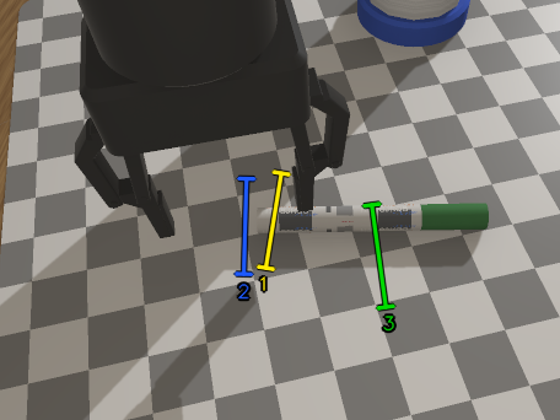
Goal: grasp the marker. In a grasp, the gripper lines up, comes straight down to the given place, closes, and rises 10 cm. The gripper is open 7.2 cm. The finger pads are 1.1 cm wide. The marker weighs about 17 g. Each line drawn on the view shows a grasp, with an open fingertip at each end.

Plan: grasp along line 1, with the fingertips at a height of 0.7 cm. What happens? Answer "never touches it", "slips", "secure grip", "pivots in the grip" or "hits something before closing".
secure grip
